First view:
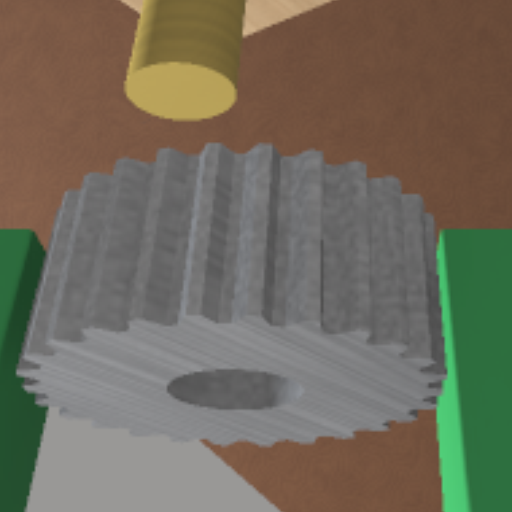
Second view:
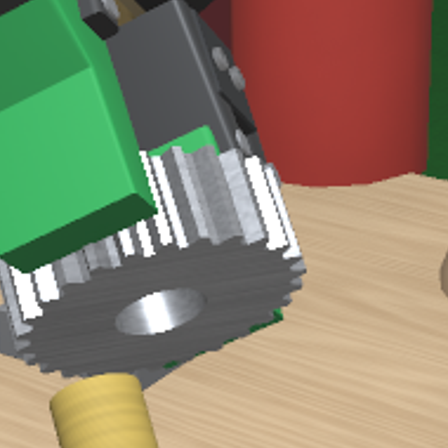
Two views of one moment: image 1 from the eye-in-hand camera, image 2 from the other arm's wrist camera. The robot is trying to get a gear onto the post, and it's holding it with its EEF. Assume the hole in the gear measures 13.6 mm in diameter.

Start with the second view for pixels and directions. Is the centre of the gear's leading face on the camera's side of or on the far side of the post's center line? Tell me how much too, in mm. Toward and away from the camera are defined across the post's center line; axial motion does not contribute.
5 mm to the far side
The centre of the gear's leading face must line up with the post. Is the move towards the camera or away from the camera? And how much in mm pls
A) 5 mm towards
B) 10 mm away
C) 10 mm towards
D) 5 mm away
A
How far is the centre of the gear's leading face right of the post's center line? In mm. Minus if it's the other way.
12
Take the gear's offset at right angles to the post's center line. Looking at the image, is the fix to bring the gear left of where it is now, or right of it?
The fix is to bring it left.
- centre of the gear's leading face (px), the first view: [247, 233]
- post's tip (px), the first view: [180, 92]
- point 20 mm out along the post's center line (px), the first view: [149, 290]
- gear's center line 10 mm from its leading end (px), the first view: [239, 339]
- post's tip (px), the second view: [94, 394]
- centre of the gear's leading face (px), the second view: [161, 312]
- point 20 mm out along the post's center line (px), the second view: [59, 269]
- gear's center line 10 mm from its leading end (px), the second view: [142, 251]
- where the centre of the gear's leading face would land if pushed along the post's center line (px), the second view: [182, 381]
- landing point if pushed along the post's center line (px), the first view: [255, 134]
